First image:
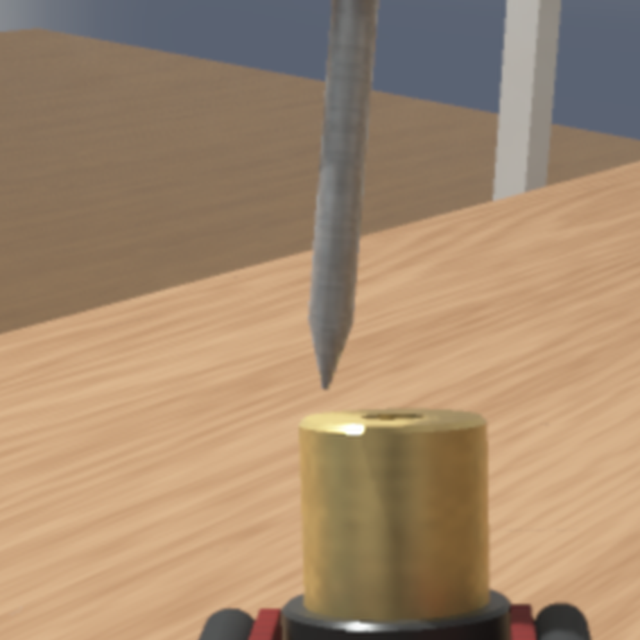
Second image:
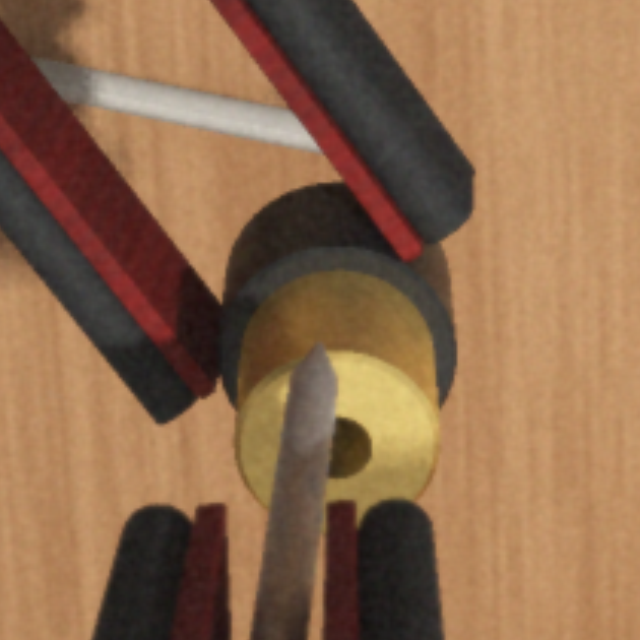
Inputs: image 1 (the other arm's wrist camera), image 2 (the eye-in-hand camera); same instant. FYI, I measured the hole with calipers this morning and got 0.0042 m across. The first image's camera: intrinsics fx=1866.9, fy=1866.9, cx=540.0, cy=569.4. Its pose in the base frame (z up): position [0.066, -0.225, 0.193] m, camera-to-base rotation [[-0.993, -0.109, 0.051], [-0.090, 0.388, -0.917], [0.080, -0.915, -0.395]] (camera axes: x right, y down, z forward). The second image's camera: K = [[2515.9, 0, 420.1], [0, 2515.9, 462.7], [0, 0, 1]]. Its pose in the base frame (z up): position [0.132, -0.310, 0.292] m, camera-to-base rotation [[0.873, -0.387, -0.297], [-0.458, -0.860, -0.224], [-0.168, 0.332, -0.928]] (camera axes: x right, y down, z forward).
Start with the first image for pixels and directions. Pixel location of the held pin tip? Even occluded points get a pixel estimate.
(325, 389)
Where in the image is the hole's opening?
(393, 416)
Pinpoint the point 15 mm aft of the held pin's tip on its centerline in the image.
(344, 142)
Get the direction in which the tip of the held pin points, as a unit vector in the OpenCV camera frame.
[-0.09, 0.99, 0.14]
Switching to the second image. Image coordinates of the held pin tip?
(319, 345)
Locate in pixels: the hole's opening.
(337, 448)
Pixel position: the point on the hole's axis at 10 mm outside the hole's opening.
(336, 530)
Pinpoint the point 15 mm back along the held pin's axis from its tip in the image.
(299, 489)
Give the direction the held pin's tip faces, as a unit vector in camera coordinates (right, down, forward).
[0.04, -0.54, 0.84]
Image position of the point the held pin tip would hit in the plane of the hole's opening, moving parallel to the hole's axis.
(319, 327)
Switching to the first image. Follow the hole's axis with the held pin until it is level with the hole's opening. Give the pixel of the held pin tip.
(326, 428)
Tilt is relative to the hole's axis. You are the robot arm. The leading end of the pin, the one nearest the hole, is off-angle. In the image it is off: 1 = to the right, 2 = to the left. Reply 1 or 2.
2
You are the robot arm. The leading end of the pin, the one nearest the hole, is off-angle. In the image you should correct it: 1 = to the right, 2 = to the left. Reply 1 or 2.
1
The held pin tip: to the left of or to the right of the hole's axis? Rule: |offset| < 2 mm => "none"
Left
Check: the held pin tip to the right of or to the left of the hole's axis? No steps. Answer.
Left
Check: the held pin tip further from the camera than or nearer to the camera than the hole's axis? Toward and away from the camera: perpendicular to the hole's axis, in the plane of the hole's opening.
Nearer
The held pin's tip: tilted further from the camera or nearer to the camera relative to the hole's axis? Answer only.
Nearer
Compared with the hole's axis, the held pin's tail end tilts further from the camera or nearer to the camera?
Further
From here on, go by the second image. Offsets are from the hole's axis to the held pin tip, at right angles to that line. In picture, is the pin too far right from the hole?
No
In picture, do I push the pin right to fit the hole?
Yes
